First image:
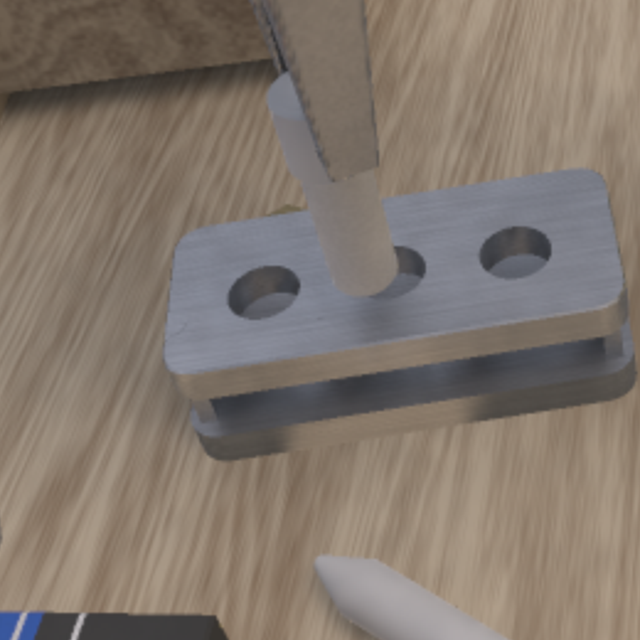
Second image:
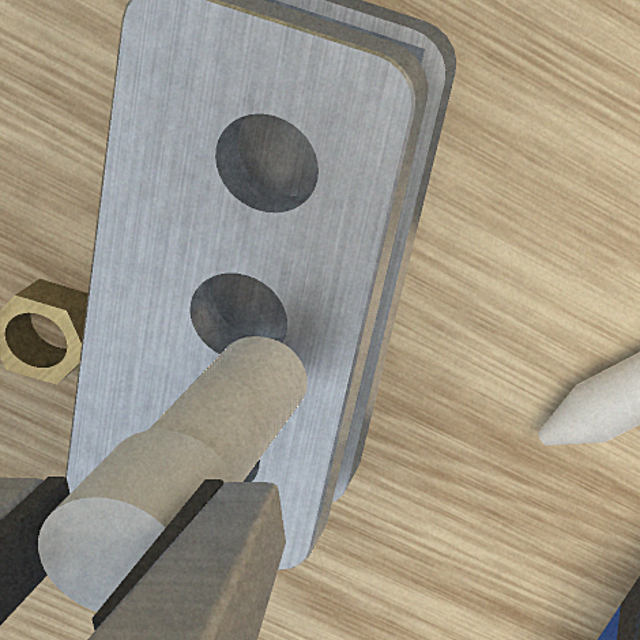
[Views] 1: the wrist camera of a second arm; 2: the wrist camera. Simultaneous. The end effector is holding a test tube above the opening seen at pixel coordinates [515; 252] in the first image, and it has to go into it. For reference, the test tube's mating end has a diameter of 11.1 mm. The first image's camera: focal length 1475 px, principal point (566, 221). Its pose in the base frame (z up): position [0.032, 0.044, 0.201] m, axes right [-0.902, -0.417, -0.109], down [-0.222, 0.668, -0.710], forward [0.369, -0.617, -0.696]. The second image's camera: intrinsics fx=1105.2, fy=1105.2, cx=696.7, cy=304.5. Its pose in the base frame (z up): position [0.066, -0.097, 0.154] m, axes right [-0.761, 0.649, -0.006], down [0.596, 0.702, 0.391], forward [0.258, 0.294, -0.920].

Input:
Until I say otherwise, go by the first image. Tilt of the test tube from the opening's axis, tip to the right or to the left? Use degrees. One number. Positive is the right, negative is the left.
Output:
0
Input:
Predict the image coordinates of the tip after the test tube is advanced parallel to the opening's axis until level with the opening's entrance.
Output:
(374, 302)
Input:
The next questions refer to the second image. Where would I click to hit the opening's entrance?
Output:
(267, 164)
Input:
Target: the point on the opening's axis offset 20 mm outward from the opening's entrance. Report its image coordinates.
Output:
(197, 216)
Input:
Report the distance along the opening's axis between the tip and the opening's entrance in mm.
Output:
6.7 mm
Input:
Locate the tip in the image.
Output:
(265, 373)
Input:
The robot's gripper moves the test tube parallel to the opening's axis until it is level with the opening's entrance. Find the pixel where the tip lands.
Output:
(284, 350)
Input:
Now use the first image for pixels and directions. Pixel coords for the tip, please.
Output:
(365, 274)
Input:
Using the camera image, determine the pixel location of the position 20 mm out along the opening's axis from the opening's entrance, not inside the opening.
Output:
(498, 165)
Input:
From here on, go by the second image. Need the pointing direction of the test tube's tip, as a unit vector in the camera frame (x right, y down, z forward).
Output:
[0.01, -0.39, 0.92]
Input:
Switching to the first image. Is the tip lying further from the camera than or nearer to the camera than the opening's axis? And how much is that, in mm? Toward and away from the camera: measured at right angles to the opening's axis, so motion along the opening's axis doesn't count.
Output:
Nearer, 3.5 mm
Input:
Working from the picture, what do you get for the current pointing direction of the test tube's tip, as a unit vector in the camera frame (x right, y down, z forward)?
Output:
[0.11, 0.71, 0.69]
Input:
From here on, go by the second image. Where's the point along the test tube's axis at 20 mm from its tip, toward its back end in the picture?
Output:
(197, 455)
